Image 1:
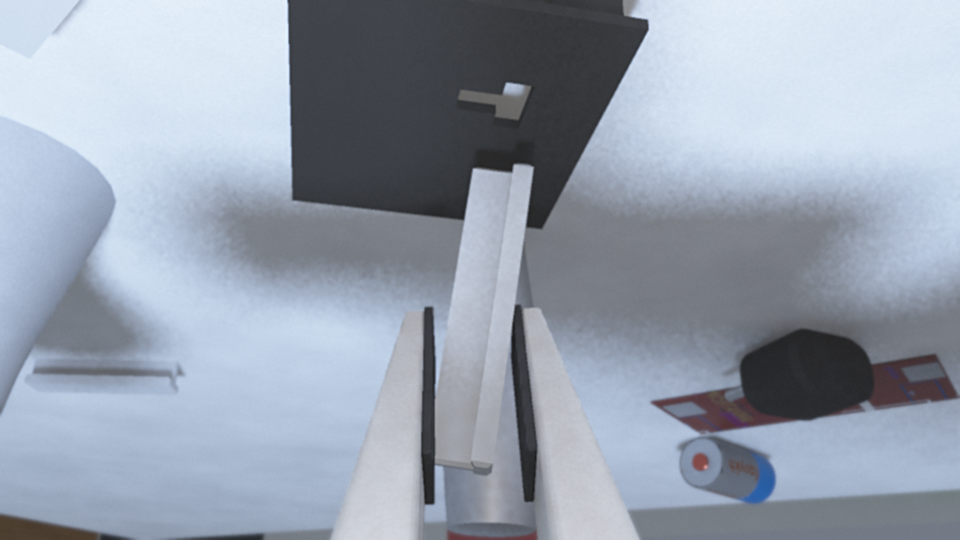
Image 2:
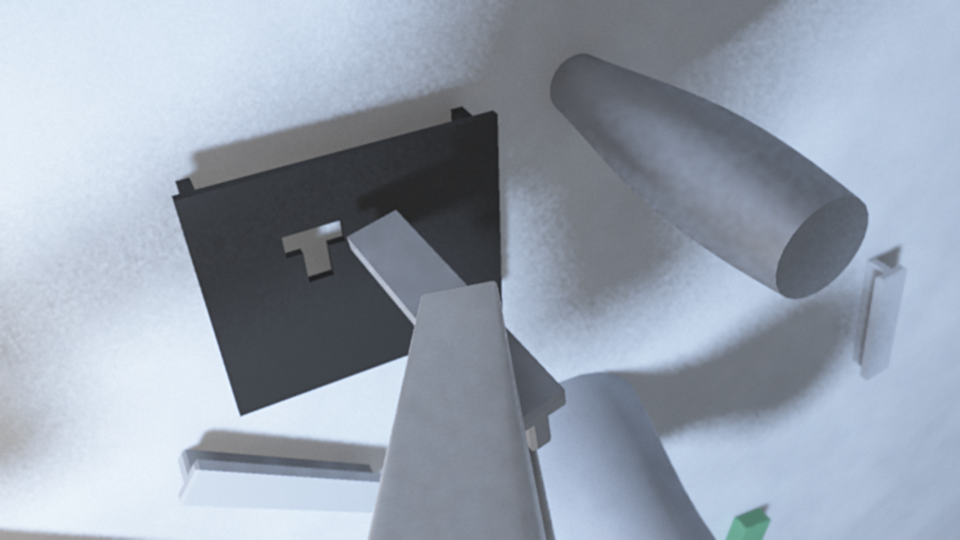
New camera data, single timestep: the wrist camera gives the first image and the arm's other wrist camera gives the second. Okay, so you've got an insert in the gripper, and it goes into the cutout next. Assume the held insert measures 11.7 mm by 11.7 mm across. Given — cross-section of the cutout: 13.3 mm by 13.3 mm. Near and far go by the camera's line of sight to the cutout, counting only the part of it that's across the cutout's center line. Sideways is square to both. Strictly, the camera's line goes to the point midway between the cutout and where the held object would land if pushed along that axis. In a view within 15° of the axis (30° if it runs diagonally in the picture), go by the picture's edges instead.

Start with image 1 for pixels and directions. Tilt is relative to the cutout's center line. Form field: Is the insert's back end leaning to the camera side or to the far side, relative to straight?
The back end leans 5° to the far side.
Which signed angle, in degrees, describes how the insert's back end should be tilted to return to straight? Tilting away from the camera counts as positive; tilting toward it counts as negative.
-5°
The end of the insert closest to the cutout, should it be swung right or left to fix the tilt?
It should be swung left.
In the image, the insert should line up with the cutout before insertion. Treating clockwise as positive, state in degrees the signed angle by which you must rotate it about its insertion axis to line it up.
+10°
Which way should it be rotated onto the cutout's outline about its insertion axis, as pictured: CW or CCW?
CW
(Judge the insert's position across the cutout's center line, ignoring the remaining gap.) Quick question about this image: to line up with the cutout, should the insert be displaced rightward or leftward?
It should be displaced leftward.
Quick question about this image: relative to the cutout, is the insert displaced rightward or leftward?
It's displaced rightward.
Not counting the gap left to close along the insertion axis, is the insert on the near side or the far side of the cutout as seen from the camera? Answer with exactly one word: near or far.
far
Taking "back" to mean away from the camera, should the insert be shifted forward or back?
forward
